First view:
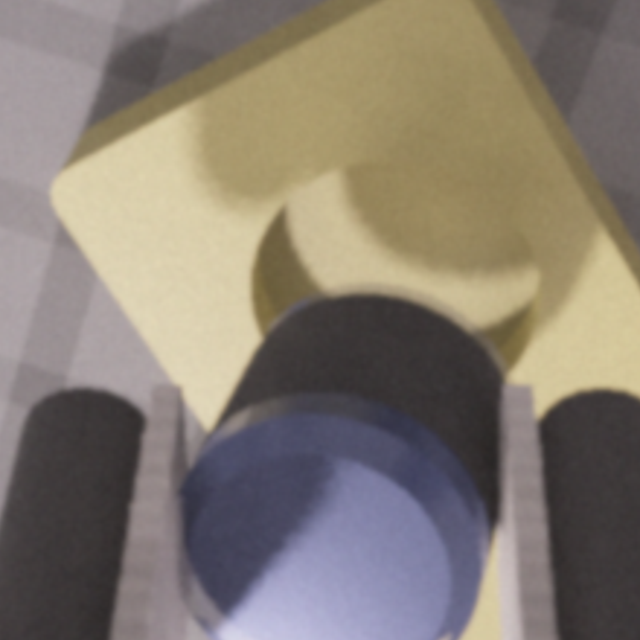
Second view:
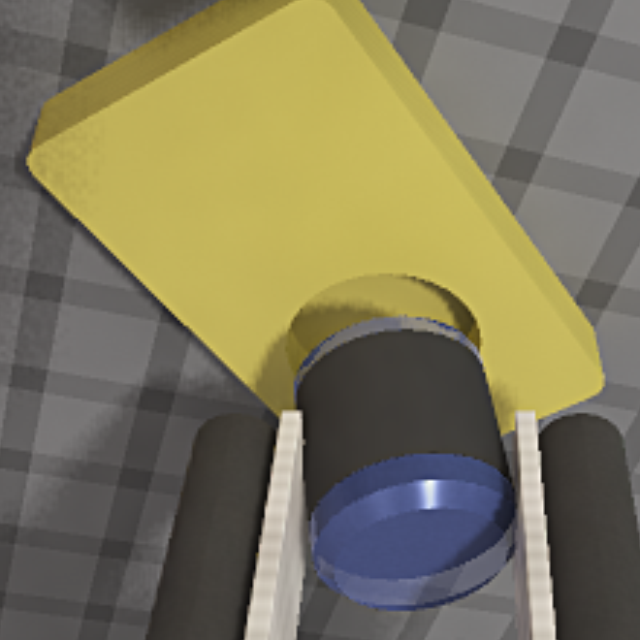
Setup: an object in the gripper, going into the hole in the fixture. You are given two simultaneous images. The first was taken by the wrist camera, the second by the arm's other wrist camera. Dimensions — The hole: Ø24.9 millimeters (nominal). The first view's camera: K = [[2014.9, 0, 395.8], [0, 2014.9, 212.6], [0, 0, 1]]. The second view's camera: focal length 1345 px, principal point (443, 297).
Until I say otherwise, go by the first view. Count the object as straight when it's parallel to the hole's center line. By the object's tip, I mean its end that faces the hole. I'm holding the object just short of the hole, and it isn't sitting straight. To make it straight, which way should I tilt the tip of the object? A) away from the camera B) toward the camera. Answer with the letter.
B
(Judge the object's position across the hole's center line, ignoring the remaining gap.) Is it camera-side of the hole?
No.
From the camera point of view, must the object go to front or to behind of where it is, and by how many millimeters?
To front, 5 mm
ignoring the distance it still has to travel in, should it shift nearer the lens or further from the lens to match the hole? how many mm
nearer the lens, 5 mm
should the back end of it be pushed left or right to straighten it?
right
